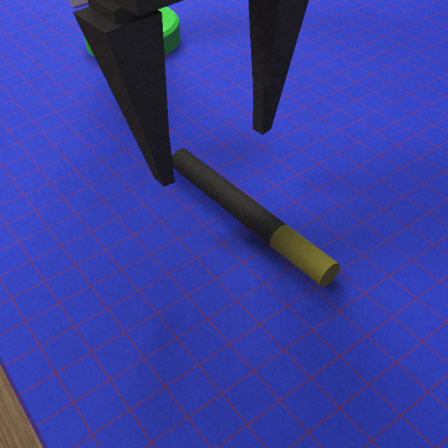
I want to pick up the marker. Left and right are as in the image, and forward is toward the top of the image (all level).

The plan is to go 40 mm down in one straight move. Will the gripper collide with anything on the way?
No
